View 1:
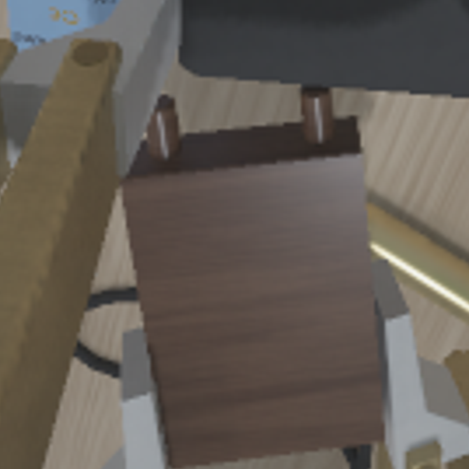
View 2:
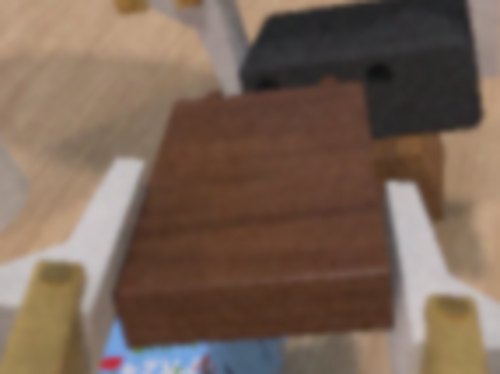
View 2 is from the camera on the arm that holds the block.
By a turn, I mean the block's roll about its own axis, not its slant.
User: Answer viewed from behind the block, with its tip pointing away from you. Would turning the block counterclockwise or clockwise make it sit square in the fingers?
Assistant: clockwise
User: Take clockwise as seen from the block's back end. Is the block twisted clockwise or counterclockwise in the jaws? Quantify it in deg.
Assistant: counterclockwise, 12.1°
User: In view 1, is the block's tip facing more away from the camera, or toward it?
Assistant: toward
